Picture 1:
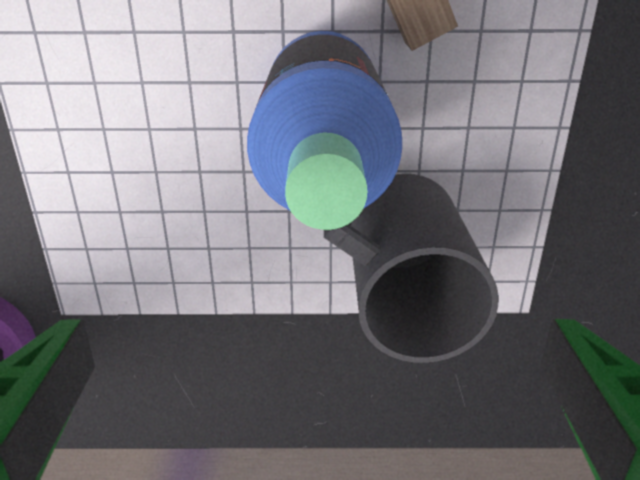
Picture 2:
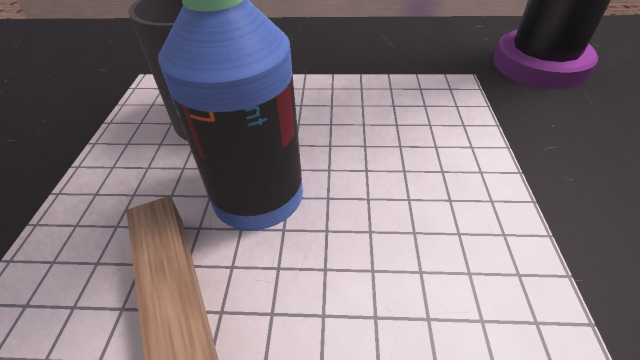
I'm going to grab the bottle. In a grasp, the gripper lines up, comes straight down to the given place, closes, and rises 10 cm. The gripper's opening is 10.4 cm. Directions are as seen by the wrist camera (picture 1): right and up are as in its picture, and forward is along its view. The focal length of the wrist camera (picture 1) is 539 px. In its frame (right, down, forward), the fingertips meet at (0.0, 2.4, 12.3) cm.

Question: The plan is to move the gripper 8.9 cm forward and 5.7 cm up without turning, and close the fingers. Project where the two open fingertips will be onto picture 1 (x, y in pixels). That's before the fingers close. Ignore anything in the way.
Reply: (187, 154) and (452, 154)

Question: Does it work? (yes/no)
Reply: yes

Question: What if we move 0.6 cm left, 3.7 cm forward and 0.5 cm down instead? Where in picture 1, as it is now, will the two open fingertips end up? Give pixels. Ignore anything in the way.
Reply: (123, 336) and (473, 336)

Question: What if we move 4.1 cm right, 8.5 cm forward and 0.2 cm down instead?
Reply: (290, 305) and (559, 305)
